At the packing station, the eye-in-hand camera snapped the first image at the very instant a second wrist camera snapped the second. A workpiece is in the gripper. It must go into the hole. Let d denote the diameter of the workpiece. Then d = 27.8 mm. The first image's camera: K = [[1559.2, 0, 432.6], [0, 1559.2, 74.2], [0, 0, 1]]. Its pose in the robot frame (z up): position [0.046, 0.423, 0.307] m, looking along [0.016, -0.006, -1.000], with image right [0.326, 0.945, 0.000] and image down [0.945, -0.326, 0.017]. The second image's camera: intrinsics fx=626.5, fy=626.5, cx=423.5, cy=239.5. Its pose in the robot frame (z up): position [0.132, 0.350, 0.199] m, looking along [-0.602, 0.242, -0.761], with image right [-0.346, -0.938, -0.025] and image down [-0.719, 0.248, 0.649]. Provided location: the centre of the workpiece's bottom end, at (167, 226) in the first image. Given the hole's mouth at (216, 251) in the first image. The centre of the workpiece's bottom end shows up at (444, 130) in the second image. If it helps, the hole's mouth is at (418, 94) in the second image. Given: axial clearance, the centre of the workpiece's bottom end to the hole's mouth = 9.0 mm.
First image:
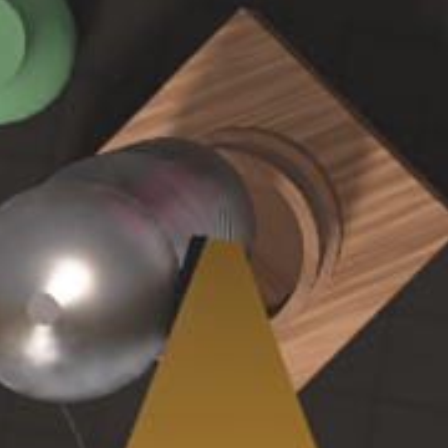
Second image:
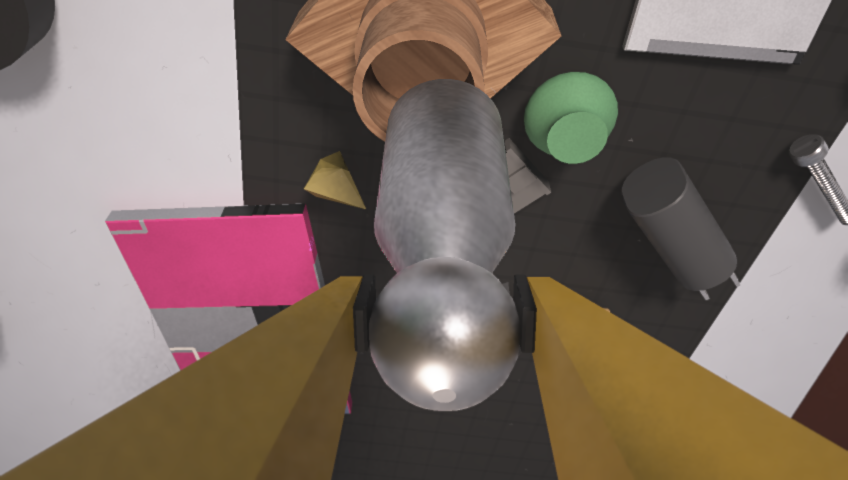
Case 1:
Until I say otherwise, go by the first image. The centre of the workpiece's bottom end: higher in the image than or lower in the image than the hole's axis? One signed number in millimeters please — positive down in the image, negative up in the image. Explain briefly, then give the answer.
Leading end at (167, 226), hole at (216, 251)
Gap along the axis ≈ 9.0 mm
Pushed straight in, it lands at (176, 219)
Its miss has a component of 31.5 px up in the image
Scale that way ≈ 6.21 px/mm
Offset = 31.5 / 6.21 = 5.1 mm
So: -5.1
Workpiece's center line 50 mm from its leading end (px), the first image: (98, 272)
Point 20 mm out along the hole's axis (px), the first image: (198, 268)
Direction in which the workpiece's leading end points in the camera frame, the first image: [0.00, -0.02, 1.00]
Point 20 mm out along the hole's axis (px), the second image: (415, 136)
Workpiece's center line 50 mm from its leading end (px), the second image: (444, 273)
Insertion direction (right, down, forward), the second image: [0.03, -0.65, 0.76]
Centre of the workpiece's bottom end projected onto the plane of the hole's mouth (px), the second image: (444, 112)
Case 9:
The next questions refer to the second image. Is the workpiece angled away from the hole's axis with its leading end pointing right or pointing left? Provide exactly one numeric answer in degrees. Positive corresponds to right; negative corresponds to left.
0
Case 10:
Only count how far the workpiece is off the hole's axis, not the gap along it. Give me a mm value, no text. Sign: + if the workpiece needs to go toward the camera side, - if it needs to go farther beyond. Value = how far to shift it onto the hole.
4.8
